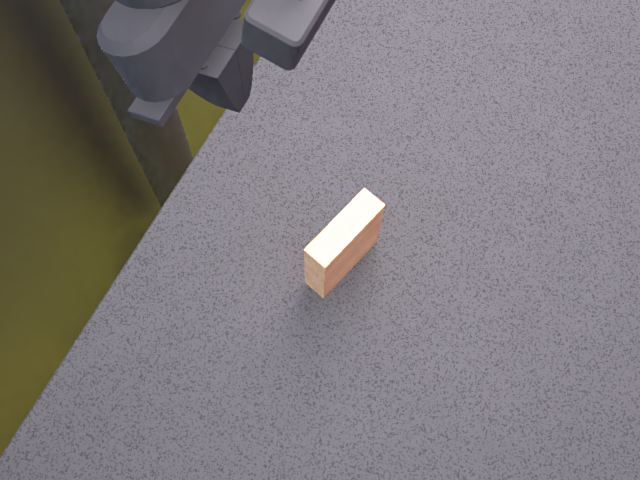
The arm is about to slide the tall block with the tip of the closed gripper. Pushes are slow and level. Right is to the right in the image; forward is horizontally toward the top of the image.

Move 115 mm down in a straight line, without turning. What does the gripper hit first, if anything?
Nothing
